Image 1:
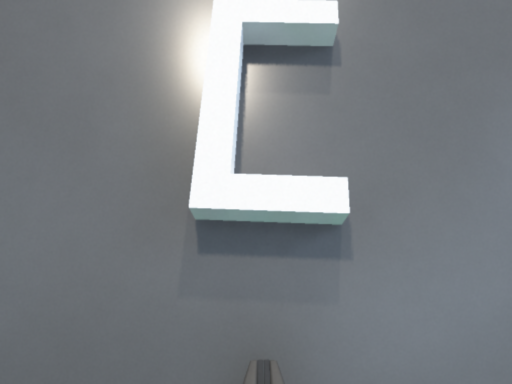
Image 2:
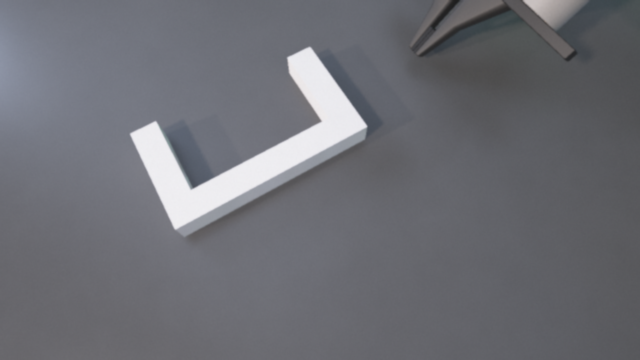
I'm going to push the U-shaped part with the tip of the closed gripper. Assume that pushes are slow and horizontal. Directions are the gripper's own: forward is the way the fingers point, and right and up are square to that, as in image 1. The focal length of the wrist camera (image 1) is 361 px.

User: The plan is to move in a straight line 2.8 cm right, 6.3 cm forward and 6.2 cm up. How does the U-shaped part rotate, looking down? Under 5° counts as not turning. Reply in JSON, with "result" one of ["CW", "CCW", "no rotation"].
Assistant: {"result": "CCW"}
